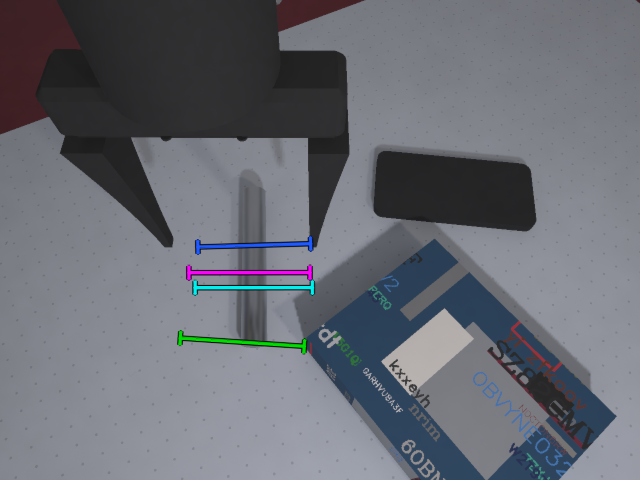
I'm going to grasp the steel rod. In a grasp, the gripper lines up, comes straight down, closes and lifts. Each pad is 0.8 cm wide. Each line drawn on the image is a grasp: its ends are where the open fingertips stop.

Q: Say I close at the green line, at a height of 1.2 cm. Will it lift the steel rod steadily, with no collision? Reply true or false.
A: false
